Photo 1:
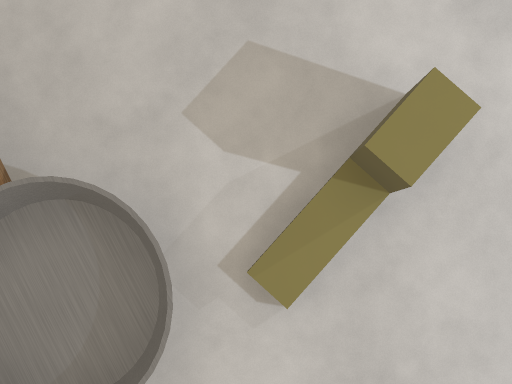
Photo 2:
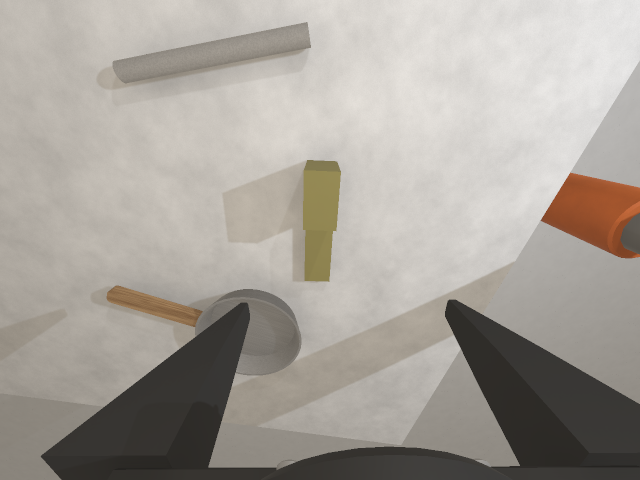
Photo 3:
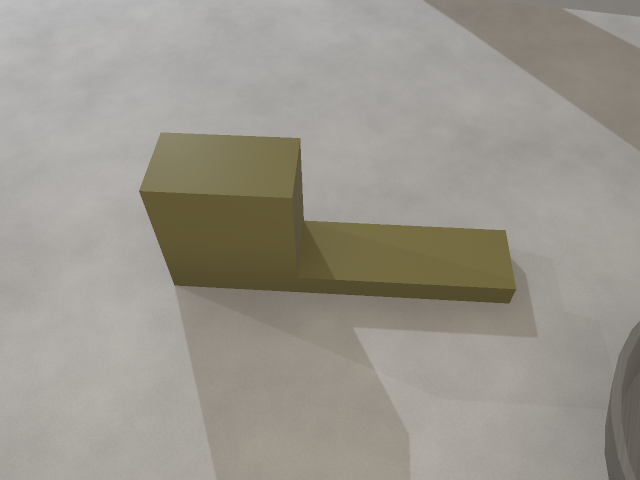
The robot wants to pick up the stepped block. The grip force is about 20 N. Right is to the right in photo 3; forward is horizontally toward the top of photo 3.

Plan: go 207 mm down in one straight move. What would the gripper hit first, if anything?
Nothing
